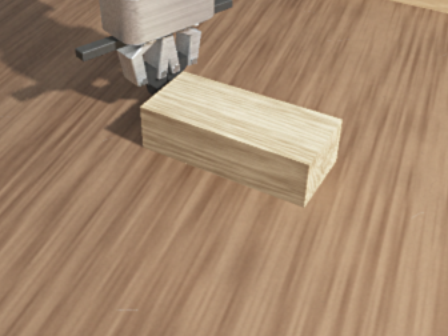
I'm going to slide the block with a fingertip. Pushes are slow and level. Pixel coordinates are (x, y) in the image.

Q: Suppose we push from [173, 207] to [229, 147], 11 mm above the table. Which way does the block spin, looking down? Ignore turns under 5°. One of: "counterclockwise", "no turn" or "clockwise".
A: no turn
